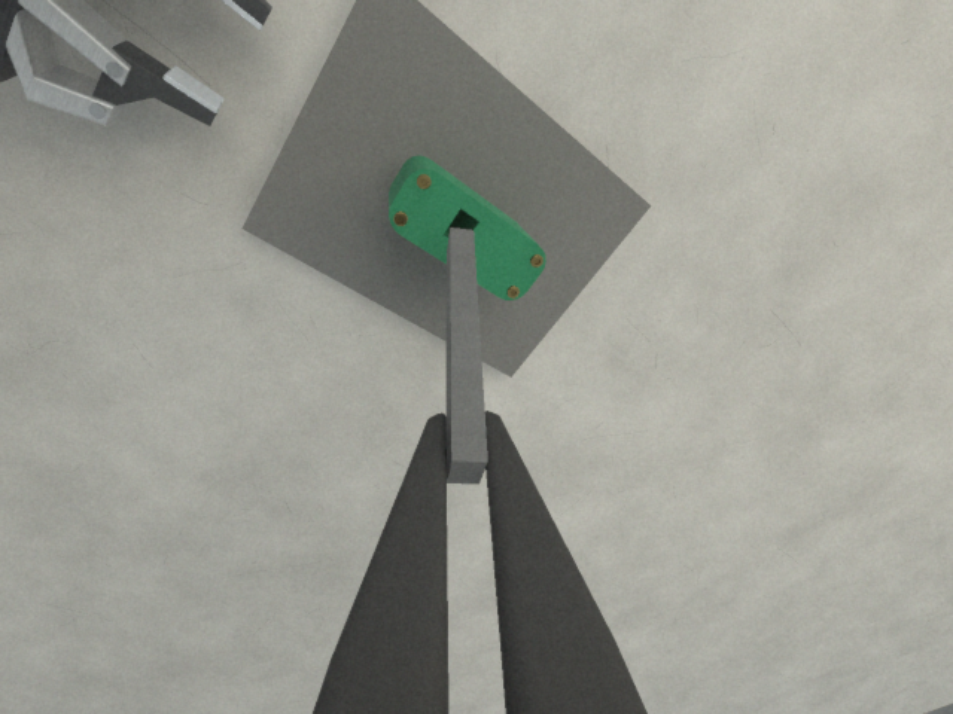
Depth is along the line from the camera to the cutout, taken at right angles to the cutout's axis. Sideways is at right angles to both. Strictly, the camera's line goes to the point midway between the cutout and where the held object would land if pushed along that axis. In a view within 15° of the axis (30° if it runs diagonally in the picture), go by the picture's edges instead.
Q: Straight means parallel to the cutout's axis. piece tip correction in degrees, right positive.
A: -14
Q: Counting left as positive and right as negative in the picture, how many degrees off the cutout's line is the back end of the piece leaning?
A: 14°
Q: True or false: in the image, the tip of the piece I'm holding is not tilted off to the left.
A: True
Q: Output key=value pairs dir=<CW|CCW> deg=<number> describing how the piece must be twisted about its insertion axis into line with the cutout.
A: dir=CW deg=28
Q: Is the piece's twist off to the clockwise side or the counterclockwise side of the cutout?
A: counterclockwise
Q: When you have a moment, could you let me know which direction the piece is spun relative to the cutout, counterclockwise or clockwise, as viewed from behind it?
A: Counterclockwise
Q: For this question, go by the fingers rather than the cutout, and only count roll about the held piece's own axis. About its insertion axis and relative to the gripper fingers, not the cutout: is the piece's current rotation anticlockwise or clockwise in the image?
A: clockwise
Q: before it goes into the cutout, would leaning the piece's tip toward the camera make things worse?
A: yes
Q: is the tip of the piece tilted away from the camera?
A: no
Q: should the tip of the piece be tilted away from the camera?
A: yes
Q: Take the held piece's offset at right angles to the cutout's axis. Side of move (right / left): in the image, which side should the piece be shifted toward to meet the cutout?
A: Right
